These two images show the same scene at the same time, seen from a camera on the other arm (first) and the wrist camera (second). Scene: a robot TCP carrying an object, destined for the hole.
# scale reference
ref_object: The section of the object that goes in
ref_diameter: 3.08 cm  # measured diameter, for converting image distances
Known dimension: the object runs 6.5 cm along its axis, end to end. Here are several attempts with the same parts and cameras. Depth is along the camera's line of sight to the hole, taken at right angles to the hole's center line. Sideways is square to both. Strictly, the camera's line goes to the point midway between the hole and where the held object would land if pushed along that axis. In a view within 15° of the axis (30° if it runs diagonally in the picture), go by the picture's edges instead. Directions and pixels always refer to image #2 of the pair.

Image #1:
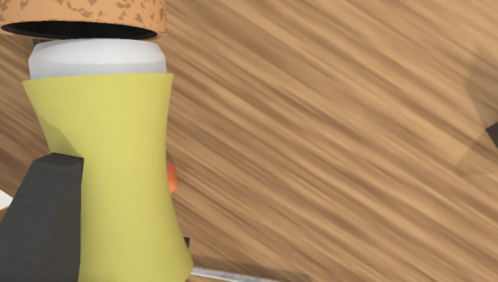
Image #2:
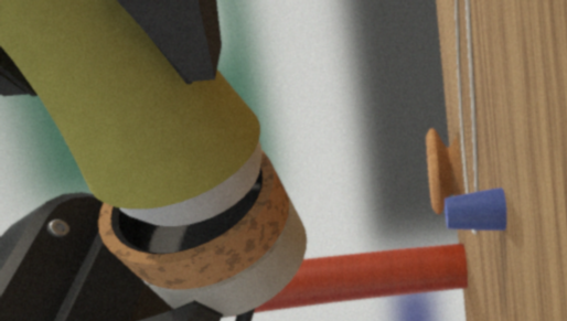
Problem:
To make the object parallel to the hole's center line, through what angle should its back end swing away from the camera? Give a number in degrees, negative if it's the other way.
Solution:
-2
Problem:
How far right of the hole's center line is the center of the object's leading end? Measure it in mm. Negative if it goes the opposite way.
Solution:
+3.3
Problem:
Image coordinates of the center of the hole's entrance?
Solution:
x=188, y=194

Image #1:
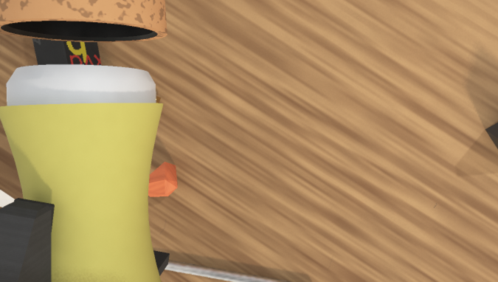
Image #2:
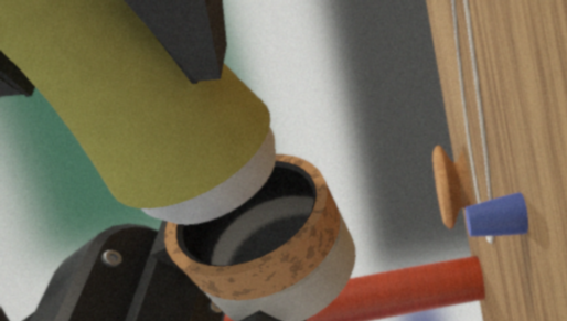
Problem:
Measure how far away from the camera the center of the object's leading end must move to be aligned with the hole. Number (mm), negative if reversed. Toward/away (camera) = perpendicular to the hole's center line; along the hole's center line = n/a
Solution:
-2.0
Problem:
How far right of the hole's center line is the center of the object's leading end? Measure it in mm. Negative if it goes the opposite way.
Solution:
-1.4
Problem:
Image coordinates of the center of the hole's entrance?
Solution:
x=246, y=209

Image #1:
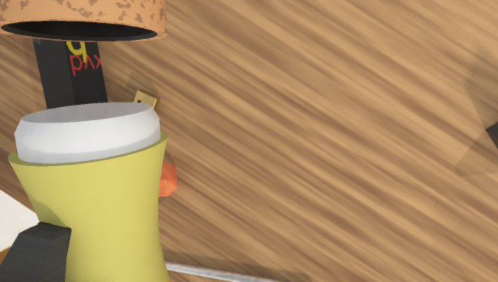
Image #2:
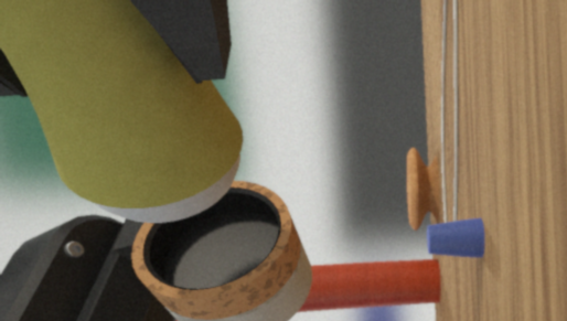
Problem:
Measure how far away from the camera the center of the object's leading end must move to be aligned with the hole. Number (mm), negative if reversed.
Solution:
-1.9
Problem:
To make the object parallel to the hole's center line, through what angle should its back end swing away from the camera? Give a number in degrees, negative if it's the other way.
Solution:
+5
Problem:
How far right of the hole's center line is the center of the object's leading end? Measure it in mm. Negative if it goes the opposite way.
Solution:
-1.1
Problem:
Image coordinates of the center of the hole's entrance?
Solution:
x=213, y=234

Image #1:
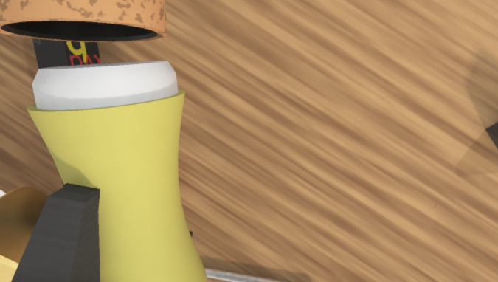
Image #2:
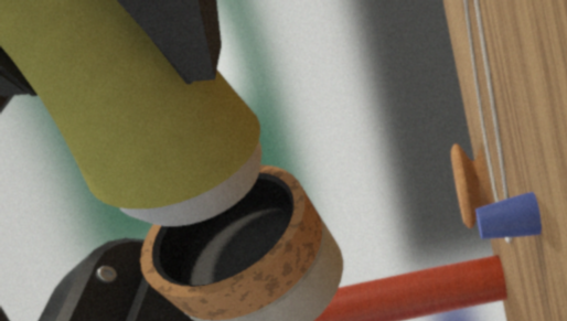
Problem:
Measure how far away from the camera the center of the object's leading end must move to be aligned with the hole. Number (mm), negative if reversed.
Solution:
-6.8
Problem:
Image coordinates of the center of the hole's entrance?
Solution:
x=223, y=224
